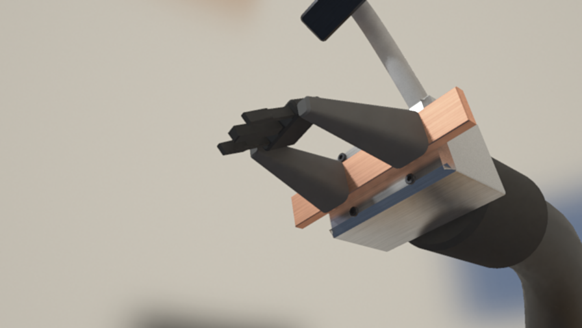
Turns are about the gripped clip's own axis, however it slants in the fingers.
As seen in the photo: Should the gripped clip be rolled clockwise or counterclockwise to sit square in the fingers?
clockwise
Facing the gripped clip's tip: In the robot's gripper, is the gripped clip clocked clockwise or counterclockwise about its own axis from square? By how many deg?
9° counterclockwise
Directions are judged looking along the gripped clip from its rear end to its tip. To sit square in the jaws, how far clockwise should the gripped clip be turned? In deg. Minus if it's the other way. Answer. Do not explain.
-9
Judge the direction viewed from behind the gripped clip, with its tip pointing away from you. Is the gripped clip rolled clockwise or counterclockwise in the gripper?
clockwise
